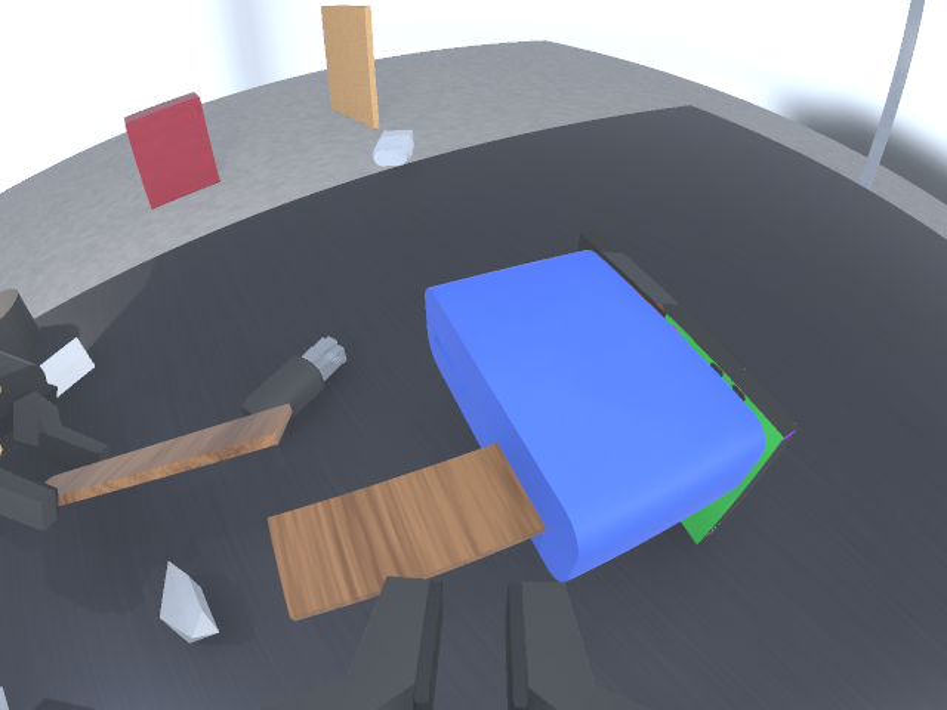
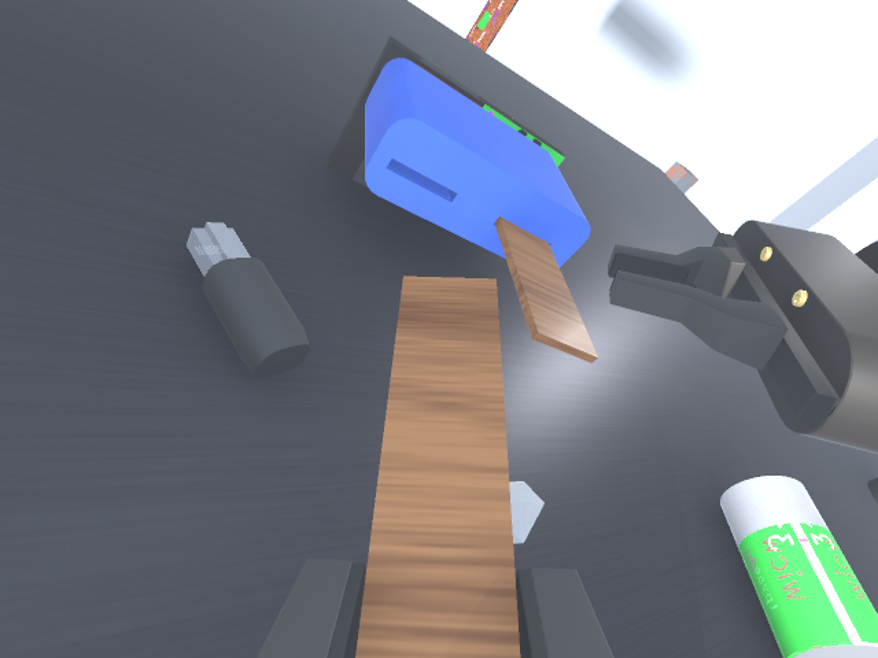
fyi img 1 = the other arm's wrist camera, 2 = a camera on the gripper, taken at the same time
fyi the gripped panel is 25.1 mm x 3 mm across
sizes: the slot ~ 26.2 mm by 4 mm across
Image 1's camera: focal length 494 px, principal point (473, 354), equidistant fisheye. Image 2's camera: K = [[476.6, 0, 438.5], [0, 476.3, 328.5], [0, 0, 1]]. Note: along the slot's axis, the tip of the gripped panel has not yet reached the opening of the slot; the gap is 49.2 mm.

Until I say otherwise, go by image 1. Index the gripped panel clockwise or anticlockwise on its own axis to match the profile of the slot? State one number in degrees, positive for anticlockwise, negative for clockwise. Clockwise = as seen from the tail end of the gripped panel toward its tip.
-33

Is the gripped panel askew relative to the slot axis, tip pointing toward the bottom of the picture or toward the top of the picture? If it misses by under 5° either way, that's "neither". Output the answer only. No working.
neither

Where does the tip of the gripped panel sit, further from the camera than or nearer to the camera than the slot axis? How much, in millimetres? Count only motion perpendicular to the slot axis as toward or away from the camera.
2.5 mm nearer

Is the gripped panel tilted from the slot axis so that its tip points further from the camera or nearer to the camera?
Nearer
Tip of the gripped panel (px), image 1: (284, 421)
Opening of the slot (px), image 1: (448, 360)
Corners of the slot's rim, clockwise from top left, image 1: (432, 327), (466, 387), (466, 397), (433, 337)
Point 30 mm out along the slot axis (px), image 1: (347, 391)
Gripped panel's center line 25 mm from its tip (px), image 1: (205, 445)
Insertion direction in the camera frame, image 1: [0.92, -0.28, 0.29]
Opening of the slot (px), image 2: (423, 181)
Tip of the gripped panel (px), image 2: (449, 281)
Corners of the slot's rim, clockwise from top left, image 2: (392, 158), (457, 193), (451, 202), (386, 168)
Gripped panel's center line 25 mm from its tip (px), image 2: (447, 353)
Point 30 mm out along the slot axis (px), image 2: (431, 233)
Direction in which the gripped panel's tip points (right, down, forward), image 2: [0.04, -0.75, 0.66]
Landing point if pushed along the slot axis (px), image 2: (432, 187)
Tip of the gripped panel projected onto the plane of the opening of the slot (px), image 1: (453, 370)
